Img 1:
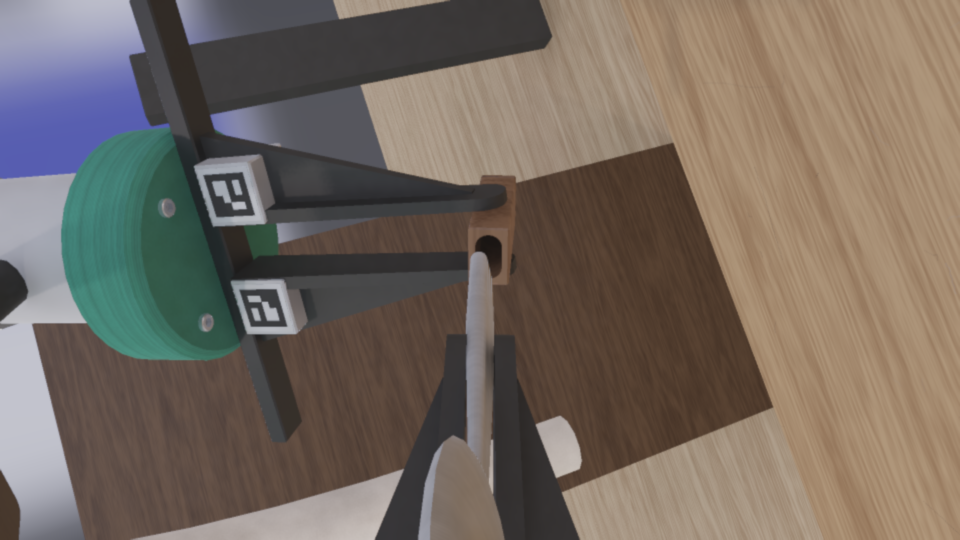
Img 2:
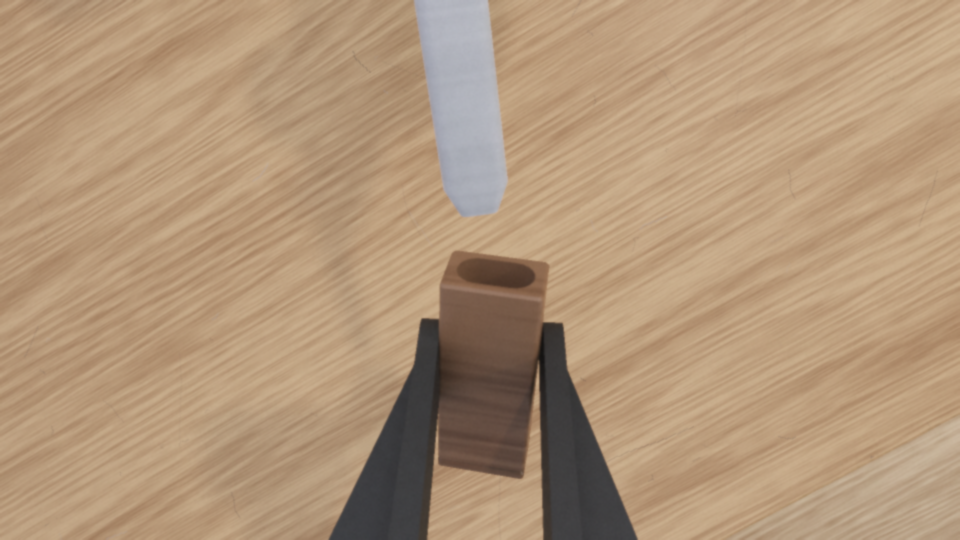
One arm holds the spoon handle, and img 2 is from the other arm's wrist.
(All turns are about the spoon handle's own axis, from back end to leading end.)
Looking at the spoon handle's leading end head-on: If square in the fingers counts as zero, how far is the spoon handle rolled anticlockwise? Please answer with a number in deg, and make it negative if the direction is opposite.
-14

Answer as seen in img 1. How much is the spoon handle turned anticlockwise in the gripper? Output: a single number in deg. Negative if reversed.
14

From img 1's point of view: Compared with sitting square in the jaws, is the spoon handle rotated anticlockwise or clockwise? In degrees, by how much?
Anticlockwise, 14°

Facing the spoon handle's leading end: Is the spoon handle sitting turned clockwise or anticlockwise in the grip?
Clockwise
